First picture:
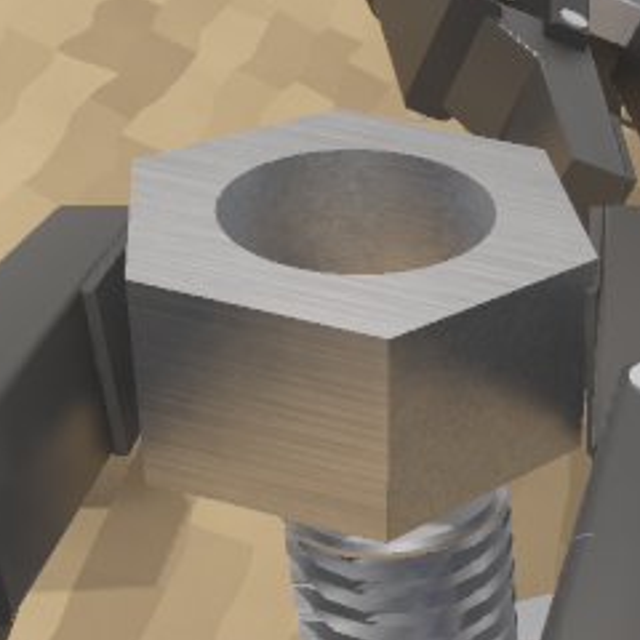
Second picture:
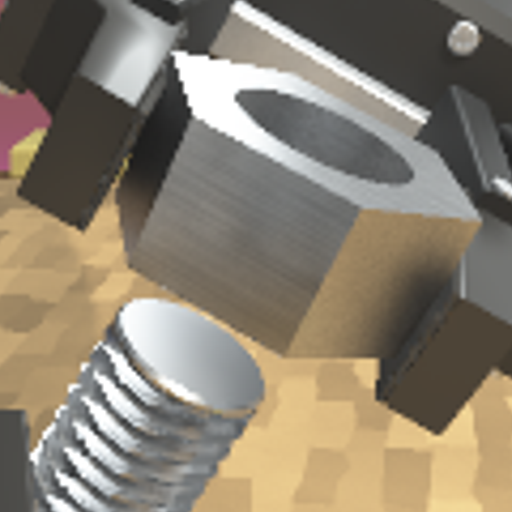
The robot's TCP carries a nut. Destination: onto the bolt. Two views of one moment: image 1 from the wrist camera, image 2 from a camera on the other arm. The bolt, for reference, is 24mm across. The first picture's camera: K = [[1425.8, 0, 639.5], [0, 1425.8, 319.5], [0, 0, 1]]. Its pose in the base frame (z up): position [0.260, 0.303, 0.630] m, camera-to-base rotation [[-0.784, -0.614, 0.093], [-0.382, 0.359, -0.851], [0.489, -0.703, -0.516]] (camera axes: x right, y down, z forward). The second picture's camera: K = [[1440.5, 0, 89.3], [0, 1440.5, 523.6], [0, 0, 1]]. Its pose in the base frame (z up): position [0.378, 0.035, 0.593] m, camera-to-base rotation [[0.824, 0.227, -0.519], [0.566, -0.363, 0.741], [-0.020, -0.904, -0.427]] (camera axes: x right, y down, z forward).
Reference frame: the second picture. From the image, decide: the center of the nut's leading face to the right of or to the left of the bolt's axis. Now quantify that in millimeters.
1.5 mm right
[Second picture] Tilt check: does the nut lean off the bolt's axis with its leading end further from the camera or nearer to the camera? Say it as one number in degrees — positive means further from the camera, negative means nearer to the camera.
-2
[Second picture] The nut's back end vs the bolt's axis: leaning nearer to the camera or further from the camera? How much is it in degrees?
2° further
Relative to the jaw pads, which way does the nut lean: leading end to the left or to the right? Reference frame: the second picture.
Right
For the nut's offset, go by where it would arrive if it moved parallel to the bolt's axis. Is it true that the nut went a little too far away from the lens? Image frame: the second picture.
Yes
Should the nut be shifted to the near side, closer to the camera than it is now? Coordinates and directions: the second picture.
Yes
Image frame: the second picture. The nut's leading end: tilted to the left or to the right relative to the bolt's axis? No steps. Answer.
Right
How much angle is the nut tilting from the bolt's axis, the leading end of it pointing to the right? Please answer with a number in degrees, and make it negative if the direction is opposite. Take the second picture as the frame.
6
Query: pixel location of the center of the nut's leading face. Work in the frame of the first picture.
x=359, y=397
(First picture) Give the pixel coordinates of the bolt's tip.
x=395, y=479
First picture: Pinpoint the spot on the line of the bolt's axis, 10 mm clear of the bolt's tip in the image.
x=387, y=395
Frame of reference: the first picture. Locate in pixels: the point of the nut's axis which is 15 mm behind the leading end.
x=358, y=260
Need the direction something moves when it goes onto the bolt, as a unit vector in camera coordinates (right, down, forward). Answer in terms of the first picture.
[0.00, 0.88, 0.47]
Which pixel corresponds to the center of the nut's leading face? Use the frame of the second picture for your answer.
x=254, y=275
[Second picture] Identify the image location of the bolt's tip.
x=193, y=350
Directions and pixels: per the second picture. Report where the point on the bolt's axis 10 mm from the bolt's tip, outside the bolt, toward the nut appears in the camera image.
x=230, y=291
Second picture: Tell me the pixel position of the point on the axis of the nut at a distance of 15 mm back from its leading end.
x=305, y=173
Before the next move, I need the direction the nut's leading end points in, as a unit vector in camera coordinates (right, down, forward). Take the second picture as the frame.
[-0.36, 0.77, 0.53]
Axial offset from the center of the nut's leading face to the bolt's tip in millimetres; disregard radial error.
12.0 mm
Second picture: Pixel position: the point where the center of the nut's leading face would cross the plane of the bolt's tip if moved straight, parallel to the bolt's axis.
x=210, y=345
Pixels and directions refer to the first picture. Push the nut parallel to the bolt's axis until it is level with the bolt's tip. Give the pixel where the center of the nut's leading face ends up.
x=370, y=500
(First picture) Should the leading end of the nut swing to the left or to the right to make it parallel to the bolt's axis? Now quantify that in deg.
5° right
